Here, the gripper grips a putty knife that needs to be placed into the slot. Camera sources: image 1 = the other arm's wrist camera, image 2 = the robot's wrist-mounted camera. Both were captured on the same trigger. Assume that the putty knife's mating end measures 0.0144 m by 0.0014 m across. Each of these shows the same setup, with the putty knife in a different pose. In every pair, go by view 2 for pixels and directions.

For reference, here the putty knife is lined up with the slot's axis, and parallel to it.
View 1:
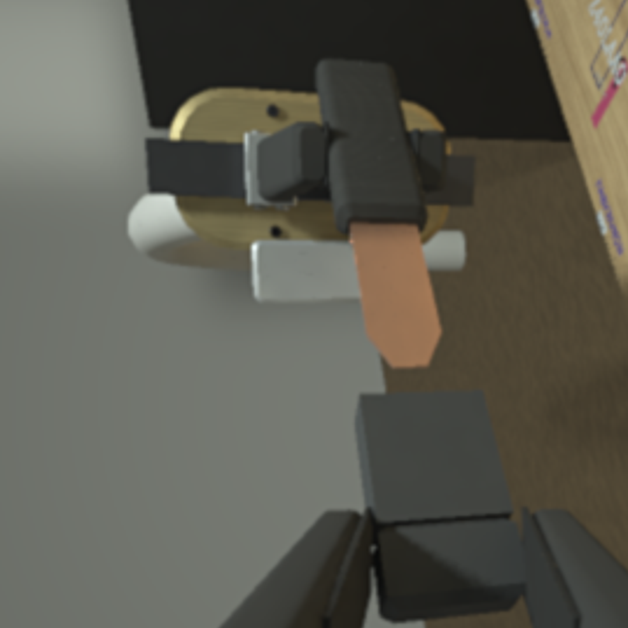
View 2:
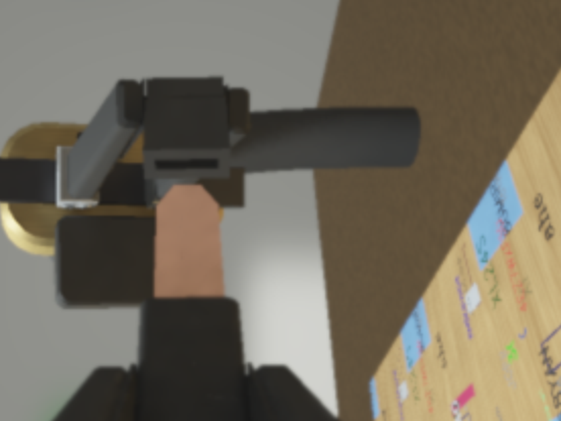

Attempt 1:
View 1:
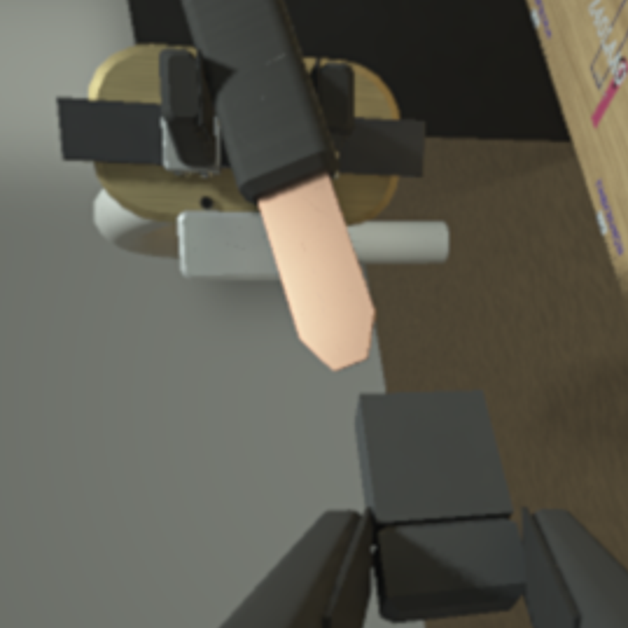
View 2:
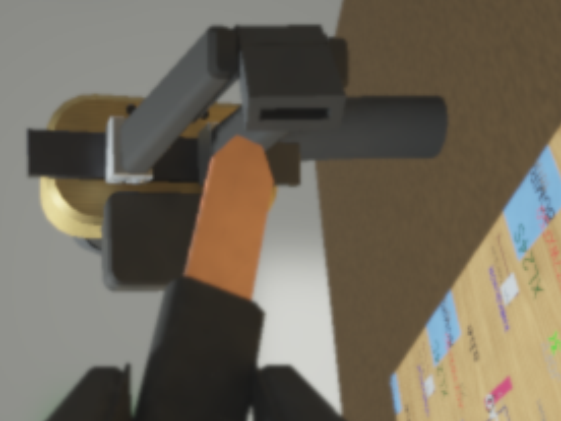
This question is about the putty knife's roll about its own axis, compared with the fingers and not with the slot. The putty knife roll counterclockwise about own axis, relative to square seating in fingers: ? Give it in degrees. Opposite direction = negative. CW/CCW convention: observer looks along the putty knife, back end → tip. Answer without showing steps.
-23.4

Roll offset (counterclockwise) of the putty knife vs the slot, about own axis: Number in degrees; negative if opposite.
-25.2

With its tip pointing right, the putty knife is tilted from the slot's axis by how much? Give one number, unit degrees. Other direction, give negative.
16.1

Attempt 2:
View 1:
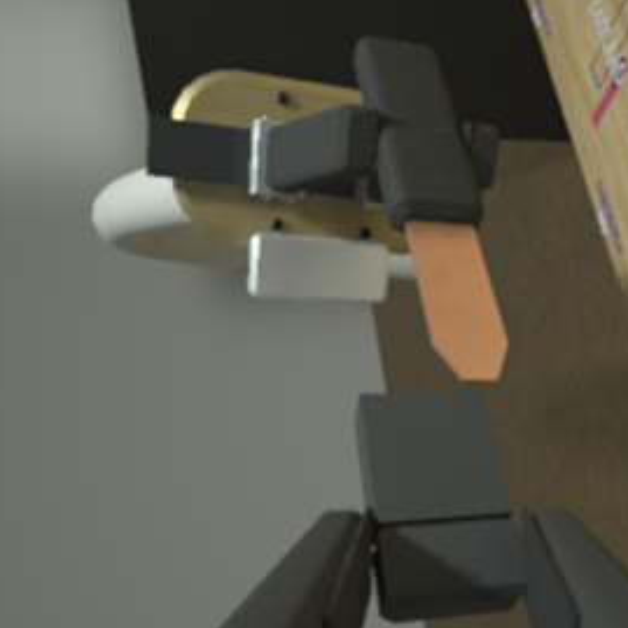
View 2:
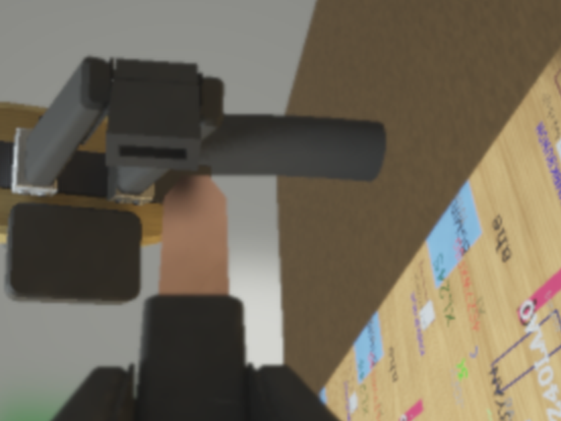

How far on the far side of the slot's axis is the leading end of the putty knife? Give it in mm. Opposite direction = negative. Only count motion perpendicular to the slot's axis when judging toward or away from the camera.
6.1

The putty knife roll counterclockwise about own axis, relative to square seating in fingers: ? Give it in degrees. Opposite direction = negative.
0.0

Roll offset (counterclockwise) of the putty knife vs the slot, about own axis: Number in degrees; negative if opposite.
5.3

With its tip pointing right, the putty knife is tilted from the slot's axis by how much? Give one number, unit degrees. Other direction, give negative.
1.8

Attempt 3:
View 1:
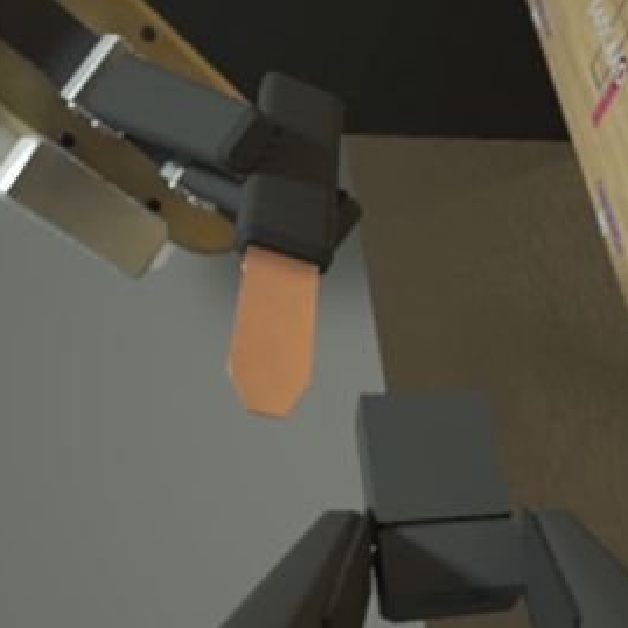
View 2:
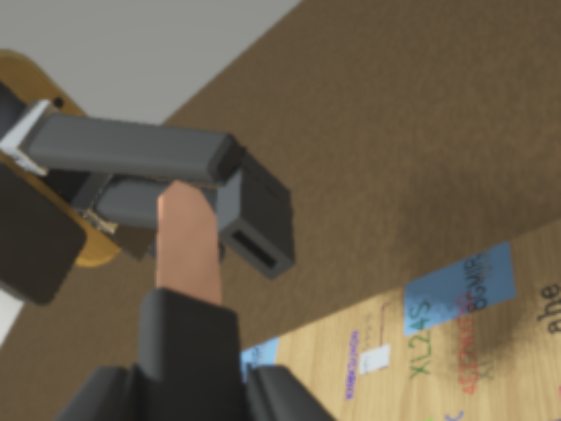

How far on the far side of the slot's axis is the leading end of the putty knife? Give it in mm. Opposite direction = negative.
-19.3

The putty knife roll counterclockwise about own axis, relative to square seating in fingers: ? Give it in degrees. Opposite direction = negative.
-28.2

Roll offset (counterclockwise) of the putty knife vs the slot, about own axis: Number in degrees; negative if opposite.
15.2

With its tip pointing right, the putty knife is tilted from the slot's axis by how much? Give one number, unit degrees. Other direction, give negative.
-5.6

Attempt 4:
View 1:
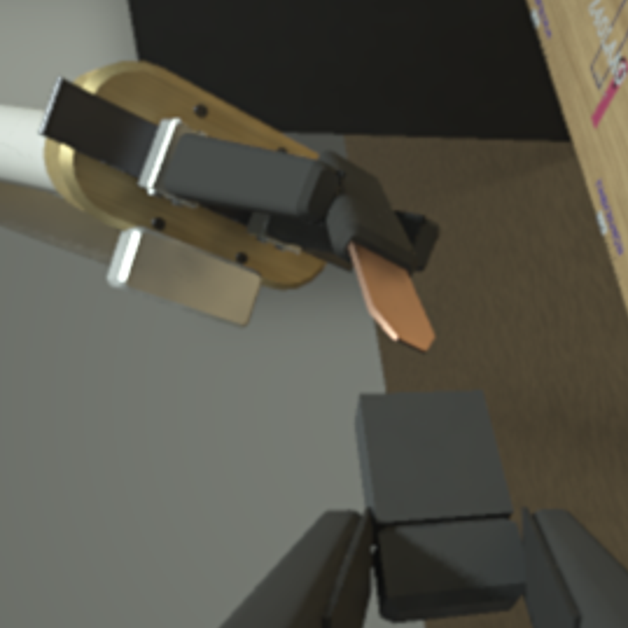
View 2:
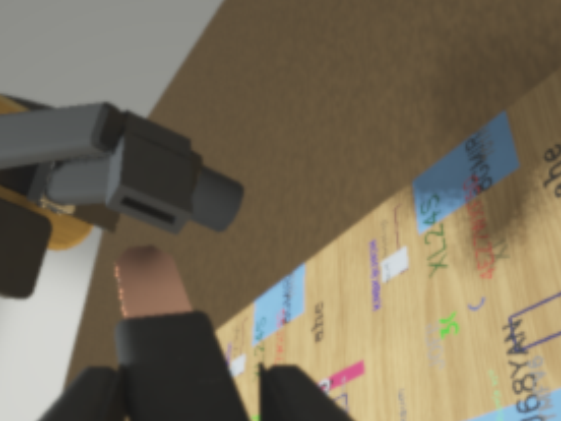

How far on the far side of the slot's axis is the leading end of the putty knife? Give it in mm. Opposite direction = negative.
3.5

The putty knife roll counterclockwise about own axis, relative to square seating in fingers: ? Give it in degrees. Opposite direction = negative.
-0.3

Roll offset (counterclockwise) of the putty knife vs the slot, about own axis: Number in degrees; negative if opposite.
27.7

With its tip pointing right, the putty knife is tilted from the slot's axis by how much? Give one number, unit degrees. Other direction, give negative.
-8.4

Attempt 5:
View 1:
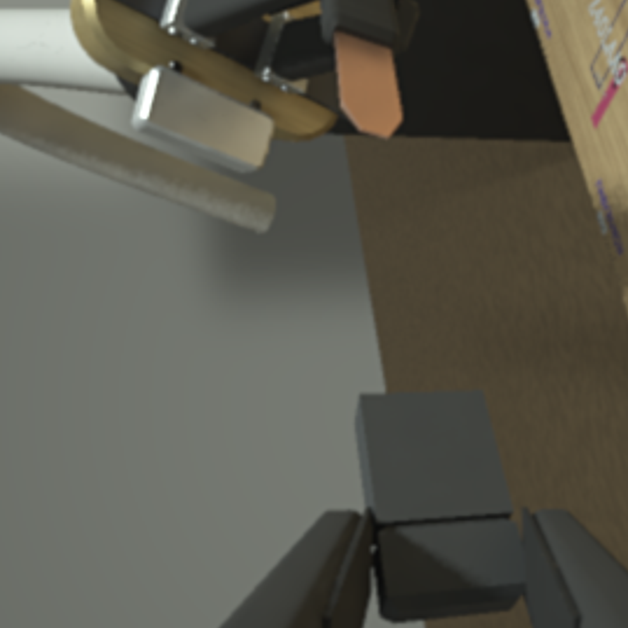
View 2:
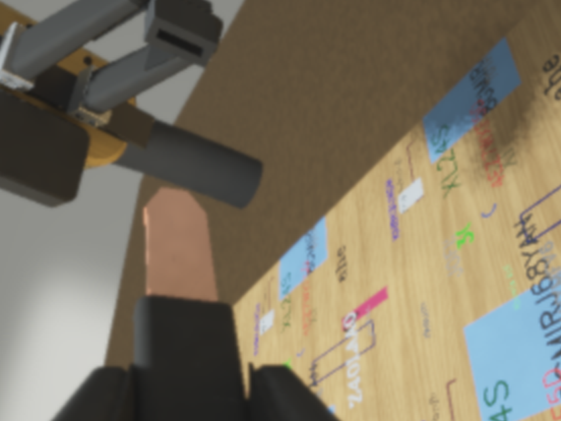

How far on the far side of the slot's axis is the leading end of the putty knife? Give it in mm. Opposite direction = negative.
6.1

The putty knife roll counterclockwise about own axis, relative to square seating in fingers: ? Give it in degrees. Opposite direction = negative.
-13.9

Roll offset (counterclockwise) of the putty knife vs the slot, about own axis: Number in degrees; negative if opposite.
11.9

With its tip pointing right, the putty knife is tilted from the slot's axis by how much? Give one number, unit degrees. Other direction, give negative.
-2.2
